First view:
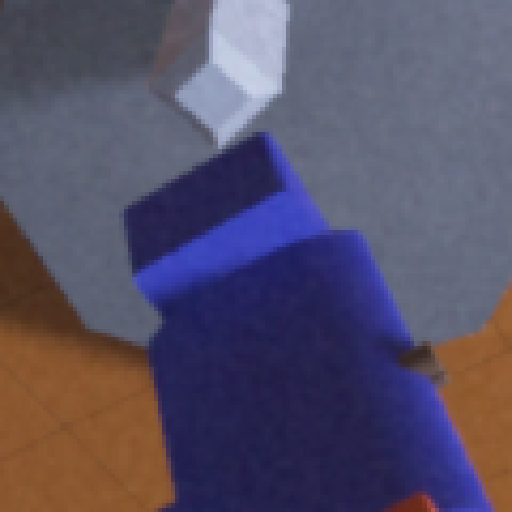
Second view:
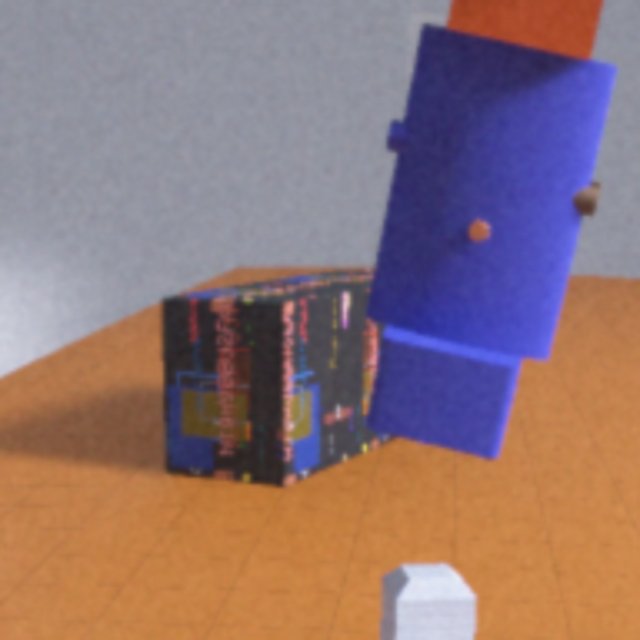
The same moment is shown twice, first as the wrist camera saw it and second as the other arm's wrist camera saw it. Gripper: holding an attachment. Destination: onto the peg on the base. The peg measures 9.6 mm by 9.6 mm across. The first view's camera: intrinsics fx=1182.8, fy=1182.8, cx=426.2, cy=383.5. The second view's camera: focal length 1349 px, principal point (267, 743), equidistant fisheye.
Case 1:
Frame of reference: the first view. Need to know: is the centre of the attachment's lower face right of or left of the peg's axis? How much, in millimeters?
Right, 3.9 mm

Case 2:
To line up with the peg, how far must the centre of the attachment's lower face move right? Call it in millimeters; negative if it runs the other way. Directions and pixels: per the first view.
-3.9

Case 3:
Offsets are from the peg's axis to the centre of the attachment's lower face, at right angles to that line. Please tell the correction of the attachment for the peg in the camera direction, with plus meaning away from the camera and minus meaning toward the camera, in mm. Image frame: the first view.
-3.5 mm

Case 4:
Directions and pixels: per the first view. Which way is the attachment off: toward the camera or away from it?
Away from the camera, 3.5 mm.

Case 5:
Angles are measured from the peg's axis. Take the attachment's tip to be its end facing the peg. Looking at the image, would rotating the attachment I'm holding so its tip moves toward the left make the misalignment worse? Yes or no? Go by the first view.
Yes

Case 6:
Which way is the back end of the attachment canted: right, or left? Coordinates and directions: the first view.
It's canted right.

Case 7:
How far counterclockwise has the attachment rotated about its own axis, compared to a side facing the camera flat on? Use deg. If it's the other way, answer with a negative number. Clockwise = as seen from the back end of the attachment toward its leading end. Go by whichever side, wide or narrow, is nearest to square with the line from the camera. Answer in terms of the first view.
15

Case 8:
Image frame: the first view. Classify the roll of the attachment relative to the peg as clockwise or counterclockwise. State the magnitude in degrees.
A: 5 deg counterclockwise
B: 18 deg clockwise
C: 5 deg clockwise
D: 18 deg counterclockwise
B

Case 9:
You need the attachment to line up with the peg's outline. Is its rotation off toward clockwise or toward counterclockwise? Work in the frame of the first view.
It's off toward clockwise.
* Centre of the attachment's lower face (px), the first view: (234, 229)
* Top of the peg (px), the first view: (212, 97)
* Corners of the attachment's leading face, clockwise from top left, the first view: (116, 210), (265, 125), (342, 247), (205, 324)
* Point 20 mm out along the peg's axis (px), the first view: (194, 192)
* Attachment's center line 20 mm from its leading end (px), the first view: (275, 360)
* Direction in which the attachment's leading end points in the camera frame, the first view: [-0.28, -0.61, 0.74]
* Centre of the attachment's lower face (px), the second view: (436, 425)
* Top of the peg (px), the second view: (428, 571)
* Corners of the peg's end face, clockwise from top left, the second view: (401, 565), (445, 564), (456, 577), (410, 579)
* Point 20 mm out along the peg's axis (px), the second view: (432, 410)
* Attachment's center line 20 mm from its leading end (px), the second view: (473, 258)
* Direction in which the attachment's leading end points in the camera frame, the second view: [-0.16, 0.83, 0.54]
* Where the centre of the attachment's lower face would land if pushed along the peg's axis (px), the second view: (431, 584)
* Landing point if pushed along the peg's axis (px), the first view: (246, 135)

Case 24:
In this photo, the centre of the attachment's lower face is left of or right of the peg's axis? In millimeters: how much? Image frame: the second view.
Right, 0.5 mm

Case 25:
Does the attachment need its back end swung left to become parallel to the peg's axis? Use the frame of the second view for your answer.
Yes

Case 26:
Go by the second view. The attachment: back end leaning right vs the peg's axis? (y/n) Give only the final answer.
Yes
